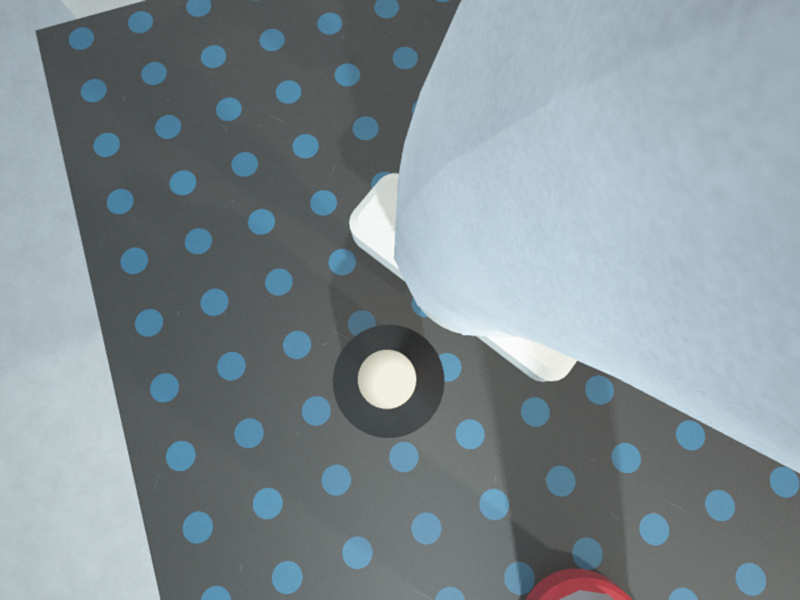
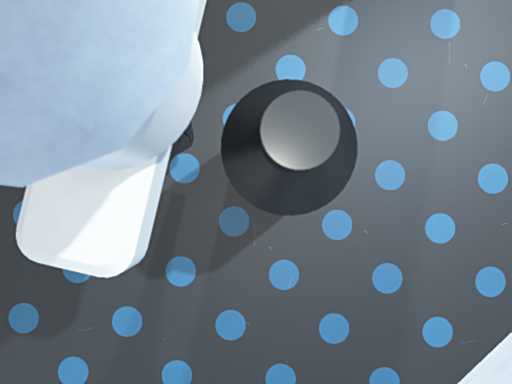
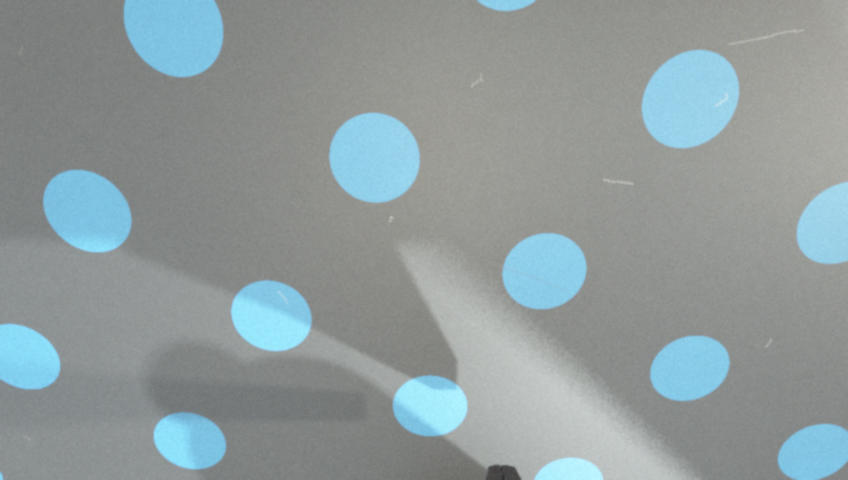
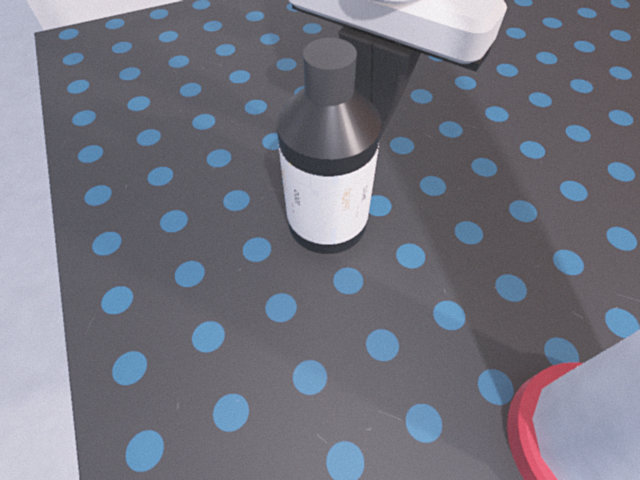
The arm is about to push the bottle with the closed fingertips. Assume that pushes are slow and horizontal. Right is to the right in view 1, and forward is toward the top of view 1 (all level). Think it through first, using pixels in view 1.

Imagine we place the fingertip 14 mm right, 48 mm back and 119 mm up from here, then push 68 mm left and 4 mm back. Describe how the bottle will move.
Center of mass: (389, 381)
Path: (497, 374) to (361, 381)
The push is 144 mm up, and the edge of the base is 32 mm past the center of mass.
Tipping takes table friction over about 0.2, and most tables have more.
Answer: It starts to tip over.
